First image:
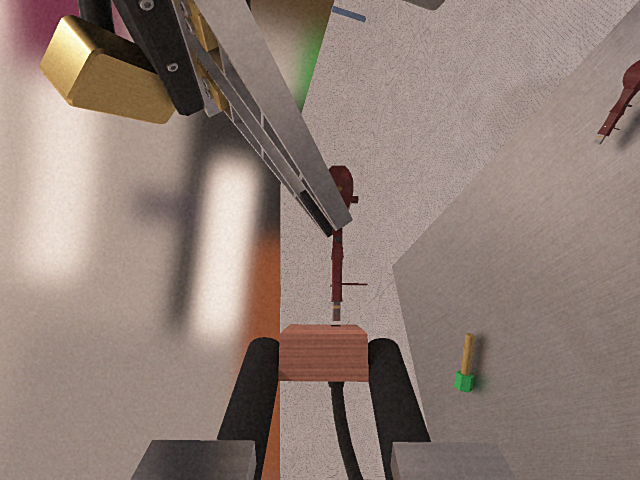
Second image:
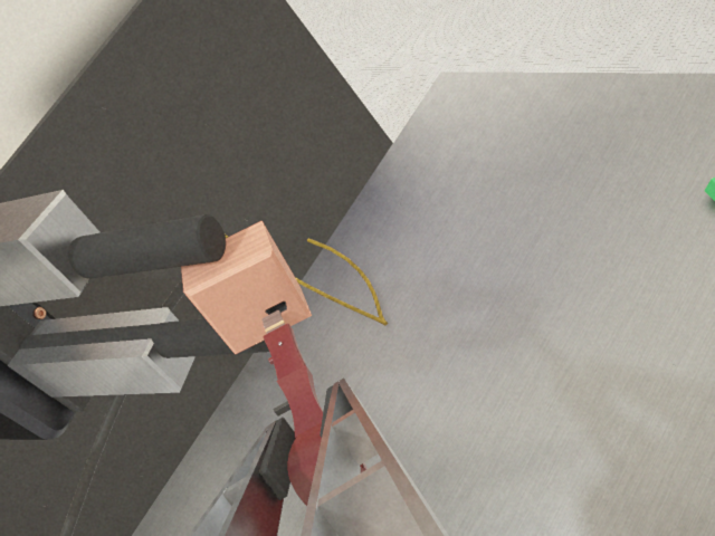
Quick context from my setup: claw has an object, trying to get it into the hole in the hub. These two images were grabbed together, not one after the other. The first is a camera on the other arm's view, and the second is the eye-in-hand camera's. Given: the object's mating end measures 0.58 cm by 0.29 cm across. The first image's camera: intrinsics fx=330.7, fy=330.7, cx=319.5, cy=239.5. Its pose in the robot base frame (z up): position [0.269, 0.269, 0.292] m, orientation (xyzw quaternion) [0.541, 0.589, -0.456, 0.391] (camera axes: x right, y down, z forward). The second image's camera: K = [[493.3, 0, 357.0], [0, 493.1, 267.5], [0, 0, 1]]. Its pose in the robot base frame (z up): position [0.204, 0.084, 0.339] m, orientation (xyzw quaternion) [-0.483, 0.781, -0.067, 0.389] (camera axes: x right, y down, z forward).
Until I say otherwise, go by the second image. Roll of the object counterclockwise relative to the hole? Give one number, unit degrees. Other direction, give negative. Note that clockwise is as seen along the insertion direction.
-1

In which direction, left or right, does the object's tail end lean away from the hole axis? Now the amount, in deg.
2° right

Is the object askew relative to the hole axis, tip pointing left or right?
Left
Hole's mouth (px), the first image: (336, 325)
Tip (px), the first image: (336, 320)
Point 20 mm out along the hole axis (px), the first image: (335, 273)
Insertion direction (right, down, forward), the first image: [-0.01, 0.98, -0.18]
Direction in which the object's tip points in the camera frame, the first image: [-0.02, 0.98, -0.21]
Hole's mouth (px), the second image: (277, 309)
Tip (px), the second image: (272, 317)
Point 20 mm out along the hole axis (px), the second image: (293, 358)
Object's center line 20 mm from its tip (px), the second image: (290, 367)
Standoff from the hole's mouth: 0.2 cm
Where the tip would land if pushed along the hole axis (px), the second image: (270, 312)
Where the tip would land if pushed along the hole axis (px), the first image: (336, 326)
